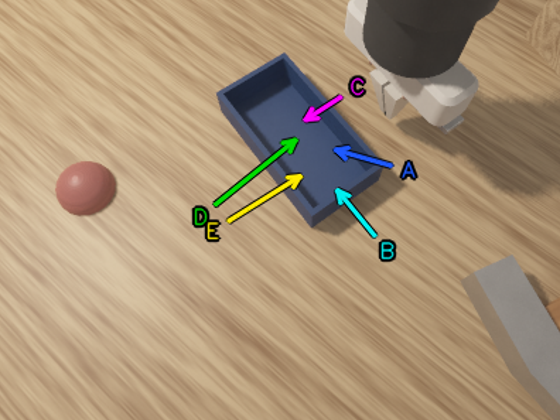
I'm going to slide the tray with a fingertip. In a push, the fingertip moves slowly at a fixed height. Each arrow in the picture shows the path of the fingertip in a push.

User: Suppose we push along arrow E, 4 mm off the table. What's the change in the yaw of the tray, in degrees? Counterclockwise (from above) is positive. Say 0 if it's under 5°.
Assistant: 16
